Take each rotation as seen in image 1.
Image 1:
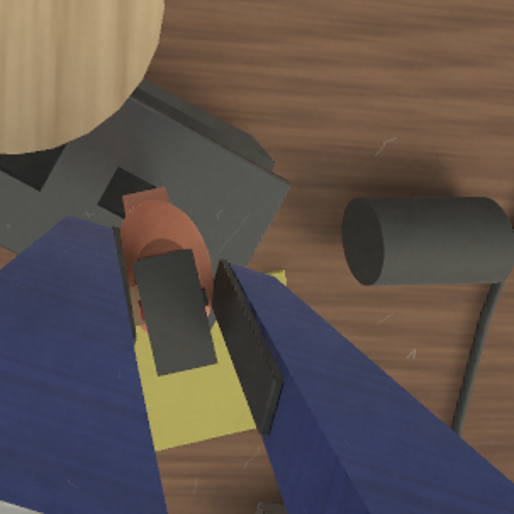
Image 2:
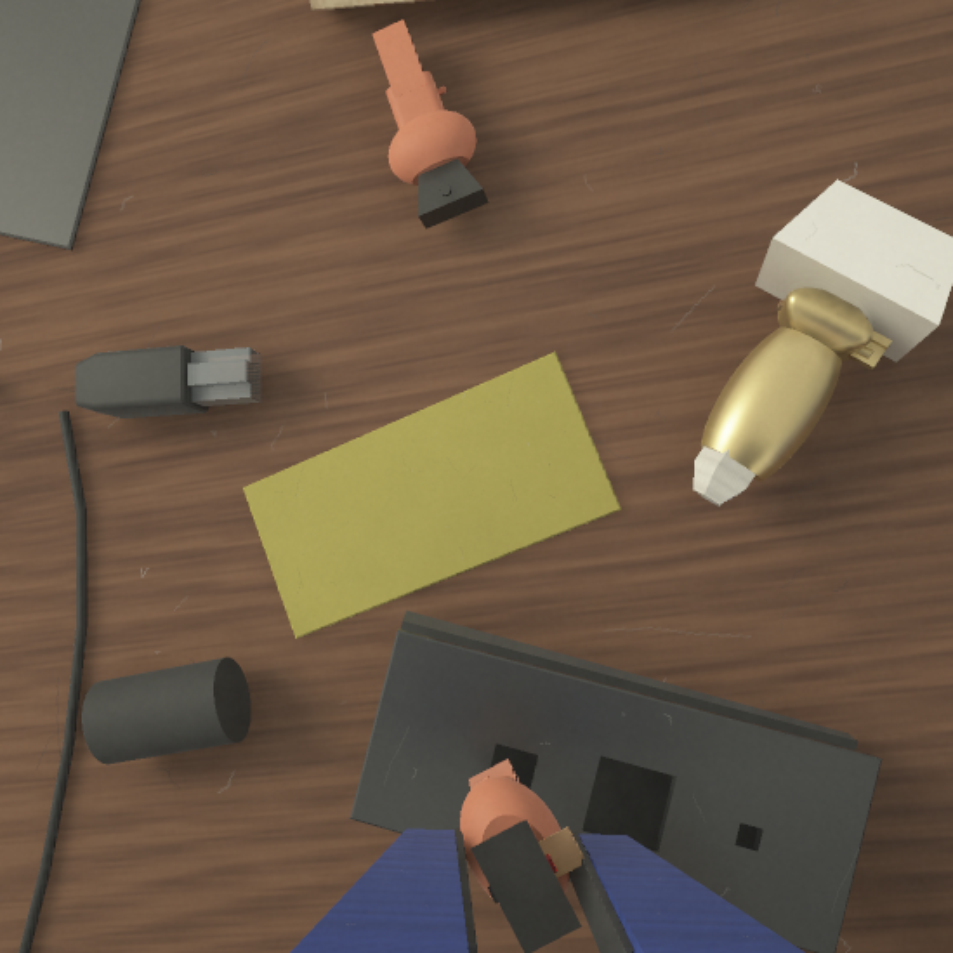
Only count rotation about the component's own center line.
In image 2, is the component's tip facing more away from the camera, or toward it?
Away

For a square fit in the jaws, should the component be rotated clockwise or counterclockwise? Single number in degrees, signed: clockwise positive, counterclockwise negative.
29
